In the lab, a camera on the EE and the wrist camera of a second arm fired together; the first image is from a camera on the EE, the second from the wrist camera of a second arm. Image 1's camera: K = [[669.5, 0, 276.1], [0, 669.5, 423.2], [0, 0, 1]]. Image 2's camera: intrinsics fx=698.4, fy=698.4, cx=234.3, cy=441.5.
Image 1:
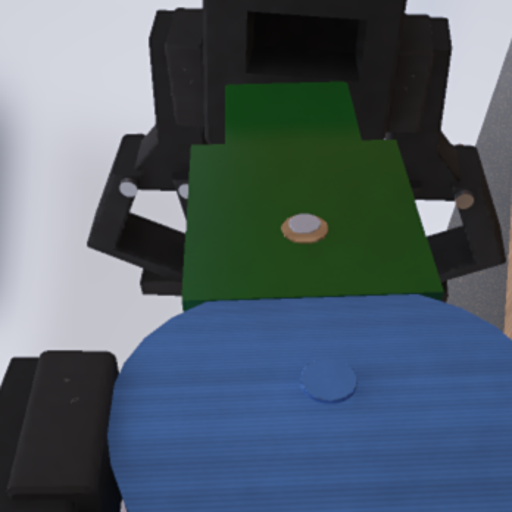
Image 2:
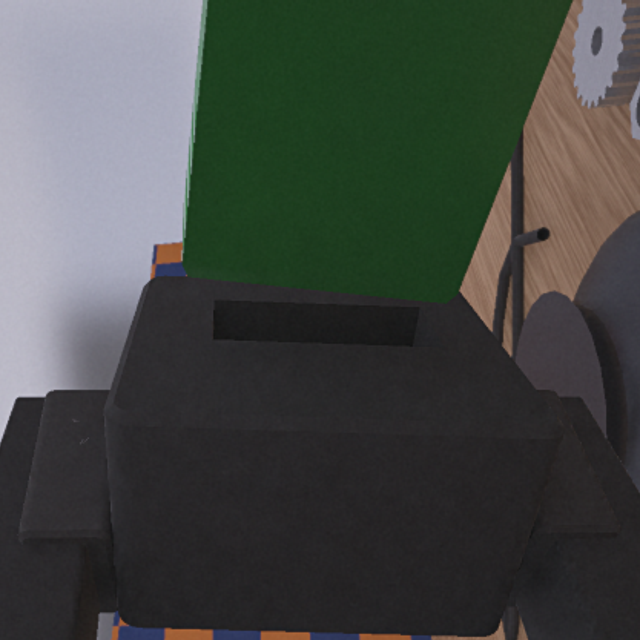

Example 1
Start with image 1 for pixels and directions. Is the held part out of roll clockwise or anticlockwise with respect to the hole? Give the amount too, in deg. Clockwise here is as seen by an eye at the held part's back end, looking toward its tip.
3° anticlockwise
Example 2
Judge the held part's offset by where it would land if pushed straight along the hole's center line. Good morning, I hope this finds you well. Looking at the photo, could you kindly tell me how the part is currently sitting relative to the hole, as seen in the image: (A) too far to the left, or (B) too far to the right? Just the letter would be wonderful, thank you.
A
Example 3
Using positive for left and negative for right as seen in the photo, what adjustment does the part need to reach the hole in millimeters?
-3.4 mm
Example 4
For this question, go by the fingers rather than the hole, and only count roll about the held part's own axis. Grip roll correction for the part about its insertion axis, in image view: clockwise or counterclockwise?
clockwise
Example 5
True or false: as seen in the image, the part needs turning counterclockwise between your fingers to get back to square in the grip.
False
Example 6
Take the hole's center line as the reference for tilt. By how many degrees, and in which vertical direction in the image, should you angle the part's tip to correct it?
9° down
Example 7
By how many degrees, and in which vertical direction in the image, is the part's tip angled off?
9° up
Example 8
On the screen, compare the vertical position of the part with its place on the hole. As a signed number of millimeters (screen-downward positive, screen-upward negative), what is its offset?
+8.8 mm
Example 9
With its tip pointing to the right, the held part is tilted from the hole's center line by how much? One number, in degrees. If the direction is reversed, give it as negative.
-5
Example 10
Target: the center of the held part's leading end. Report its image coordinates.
[285, 109]
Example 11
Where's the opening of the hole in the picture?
[305, 47]
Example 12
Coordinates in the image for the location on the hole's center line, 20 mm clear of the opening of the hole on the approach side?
[303, 75]
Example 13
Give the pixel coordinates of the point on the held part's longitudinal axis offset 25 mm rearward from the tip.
[294, 179]
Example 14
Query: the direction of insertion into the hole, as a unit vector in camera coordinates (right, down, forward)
[0.04, -0.67, 0.74]
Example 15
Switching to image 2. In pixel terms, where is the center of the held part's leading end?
[312, 261]
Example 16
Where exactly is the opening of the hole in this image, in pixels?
[322, 322]
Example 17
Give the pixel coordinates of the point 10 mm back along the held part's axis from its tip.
[338, 145]
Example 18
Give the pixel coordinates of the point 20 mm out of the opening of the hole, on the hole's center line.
[345, 115]
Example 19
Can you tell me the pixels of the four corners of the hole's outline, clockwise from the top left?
[214, 299], [420, 307], [444, 347], [211, 339]
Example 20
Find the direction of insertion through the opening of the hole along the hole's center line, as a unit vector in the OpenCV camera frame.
[-0.04, 0.85, 0.53]
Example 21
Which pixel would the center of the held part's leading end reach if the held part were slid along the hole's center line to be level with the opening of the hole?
[302, 358]
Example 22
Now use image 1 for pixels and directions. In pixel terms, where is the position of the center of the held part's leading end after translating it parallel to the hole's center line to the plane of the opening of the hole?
[287, 95]
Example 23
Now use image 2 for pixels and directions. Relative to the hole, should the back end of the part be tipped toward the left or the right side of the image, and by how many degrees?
Toward the left side, 7 degrees
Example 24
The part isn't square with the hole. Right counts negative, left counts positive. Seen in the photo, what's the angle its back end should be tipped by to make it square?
7°
